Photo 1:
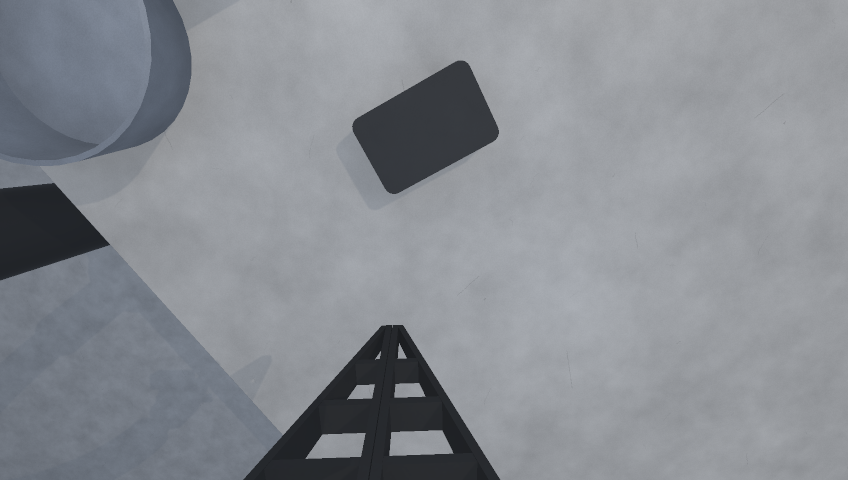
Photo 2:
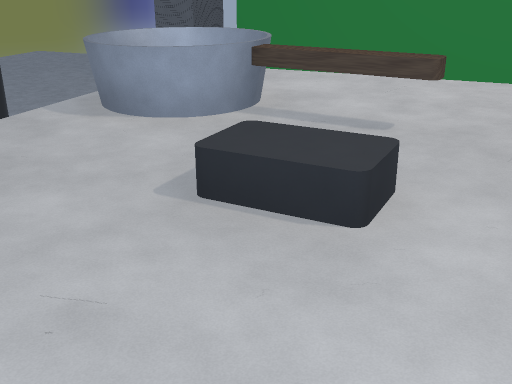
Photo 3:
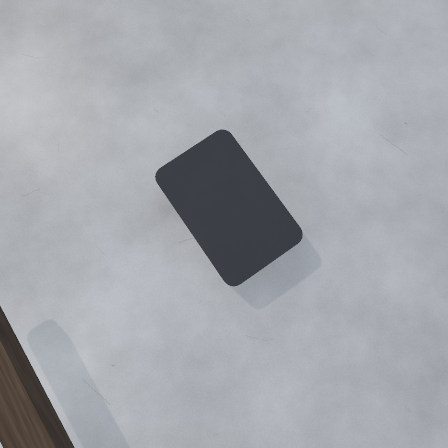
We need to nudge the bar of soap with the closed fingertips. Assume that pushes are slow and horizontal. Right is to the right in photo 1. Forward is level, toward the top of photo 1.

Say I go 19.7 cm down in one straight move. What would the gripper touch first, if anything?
The table
